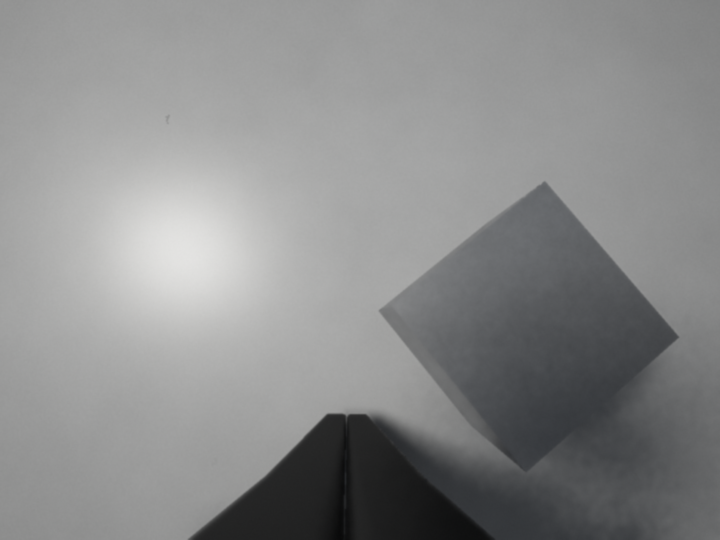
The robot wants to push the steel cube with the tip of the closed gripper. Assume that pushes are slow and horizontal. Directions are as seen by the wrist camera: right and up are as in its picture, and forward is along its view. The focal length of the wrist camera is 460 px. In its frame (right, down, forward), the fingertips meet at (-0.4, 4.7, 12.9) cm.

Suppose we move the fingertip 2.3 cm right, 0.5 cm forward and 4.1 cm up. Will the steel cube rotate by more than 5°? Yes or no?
Yes

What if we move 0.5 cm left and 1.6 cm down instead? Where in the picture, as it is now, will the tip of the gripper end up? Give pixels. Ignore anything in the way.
(329, 494)

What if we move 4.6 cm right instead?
(510, 438)

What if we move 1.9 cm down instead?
(346, 507)
